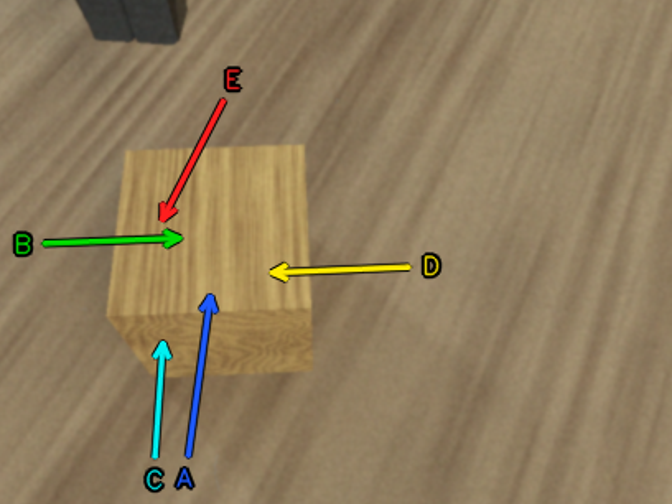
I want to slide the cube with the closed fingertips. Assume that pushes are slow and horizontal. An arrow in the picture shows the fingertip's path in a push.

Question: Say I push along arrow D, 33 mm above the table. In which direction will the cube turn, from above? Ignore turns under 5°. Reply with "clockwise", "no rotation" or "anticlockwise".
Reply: clockwise
